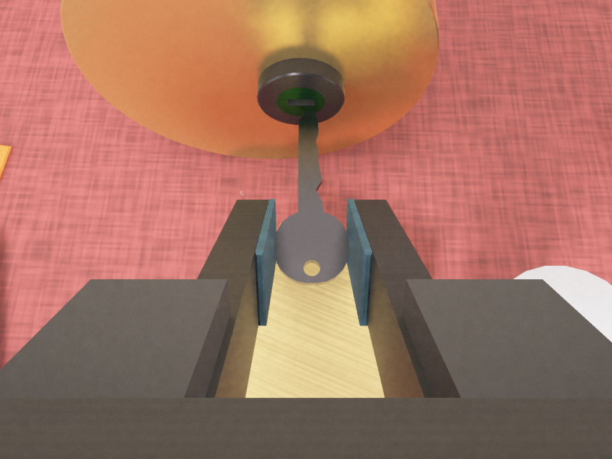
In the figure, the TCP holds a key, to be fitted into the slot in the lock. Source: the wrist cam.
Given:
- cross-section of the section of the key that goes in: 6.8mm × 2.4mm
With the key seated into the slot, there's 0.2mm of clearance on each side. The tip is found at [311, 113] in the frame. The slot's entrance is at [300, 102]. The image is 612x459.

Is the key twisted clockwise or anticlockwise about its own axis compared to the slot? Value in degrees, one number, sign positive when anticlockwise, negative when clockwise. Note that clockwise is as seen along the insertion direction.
0
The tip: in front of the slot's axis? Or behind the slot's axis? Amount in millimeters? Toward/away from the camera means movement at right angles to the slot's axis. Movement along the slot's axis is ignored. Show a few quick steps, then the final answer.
Tip at [311, 113], slot at [300, 102]
Gap along the axis ≈ 0.2 mm
Pushed straight in, it lands at [311, 113]
Its miss has a component of 10.7 px away from the viewer
Scale that way ≈ 2.12 px/mm
Offset = 10.7 / 2.12 = 5.0 mm
=> 5.0 mm behind
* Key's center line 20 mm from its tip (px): [311, 180]
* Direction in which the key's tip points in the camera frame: [0.00, -0.96, 0.29]
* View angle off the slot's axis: 56°
